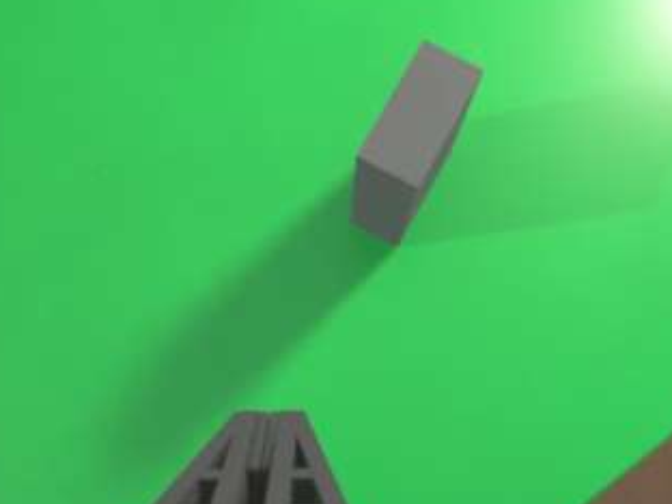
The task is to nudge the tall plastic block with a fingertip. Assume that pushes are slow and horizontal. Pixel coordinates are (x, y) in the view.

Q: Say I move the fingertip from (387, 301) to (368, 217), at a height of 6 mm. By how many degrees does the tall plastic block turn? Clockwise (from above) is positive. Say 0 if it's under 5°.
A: 13
